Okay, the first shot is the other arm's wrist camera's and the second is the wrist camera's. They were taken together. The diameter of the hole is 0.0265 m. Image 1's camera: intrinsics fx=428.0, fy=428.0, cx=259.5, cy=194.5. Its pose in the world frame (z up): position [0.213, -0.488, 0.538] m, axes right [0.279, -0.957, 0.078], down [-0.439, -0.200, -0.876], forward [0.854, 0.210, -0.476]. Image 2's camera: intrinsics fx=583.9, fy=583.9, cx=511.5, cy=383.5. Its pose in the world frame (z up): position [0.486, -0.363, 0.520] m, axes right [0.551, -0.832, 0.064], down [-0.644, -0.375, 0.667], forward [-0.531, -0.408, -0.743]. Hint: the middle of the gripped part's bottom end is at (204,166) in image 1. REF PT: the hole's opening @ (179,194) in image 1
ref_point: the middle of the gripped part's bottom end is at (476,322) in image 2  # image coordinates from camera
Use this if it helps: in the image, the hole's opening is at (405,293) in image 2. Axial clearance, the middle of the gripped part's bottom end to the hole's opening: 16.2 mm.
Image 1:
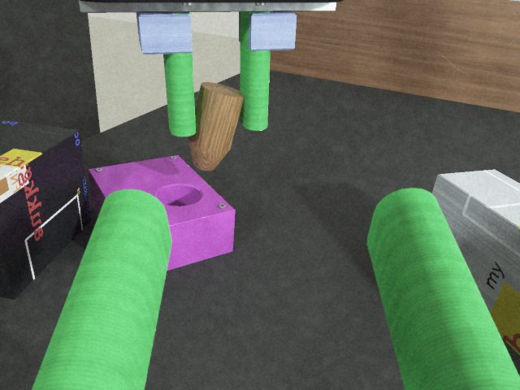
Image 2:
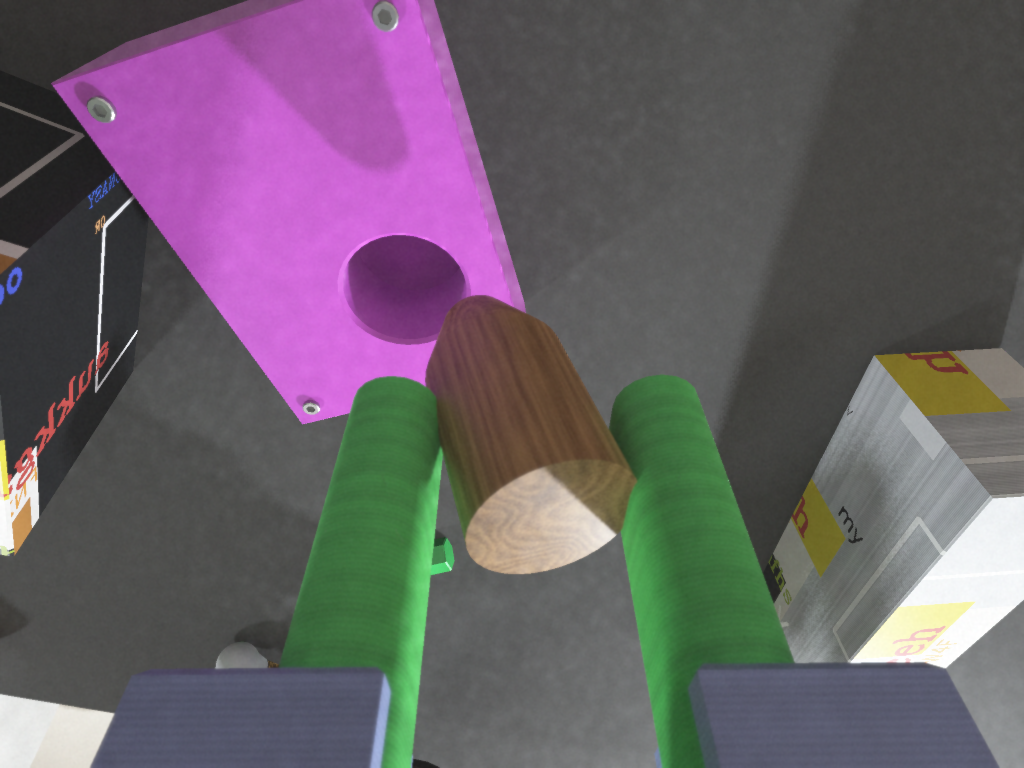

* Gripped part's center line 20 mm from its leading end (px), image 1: (211,135)
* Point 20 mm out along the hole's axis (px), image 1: (179,163)
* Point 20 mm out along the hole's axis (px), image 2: (397,350)
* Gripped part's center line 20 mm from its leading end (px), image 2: (503,390)
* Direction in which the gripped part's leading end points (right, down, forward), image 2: [-0.27, -0.65, 0.71]
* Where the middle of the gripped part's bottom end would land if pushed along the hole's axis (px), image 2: (474,278)
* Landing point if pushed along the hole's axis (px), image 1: (203,189)
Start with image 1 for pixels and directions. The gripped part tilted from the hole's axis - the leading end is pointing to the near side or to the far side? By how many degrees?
2° to the near side
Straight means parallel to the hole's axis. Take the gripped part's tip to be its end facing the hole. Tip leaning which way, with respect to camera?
Toward the camera.
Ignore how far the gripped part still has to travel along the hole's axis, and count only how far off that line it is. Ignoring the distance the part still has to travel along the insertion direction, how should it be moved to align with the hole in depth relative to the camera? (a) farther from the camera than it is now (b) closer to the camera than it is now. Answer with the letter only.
b
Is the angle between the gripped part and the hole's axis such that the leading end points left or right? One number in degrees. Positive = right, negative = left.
-12
